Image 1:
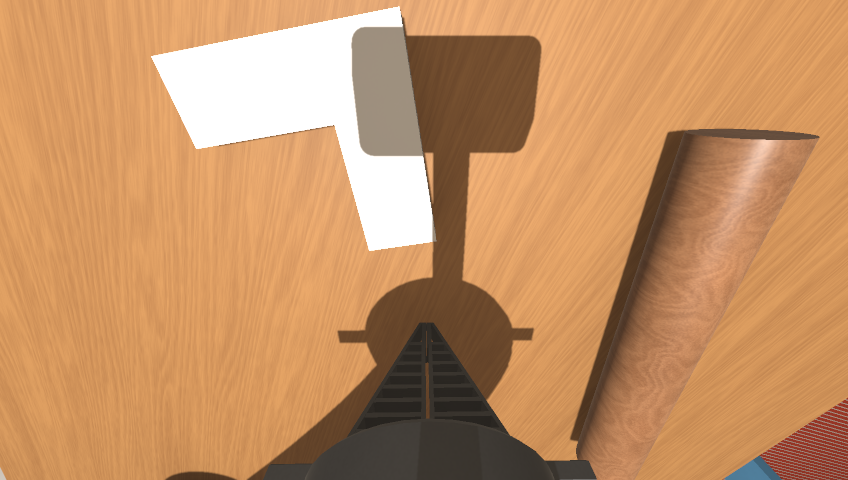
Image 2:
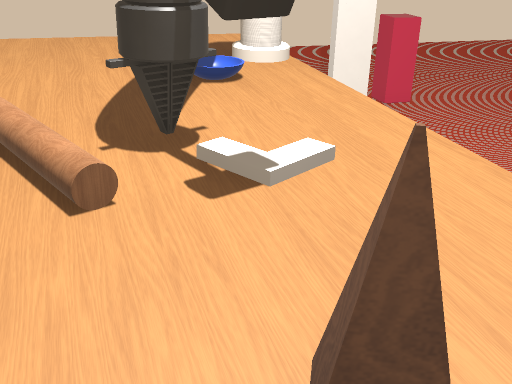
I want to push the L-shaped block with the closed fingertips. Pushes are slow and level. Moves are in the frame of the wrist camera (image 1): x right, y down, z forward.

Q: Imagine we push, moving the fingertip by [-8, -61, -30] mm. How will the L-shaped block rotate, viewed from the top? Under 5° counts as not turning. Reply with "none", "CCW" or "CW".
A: CCW
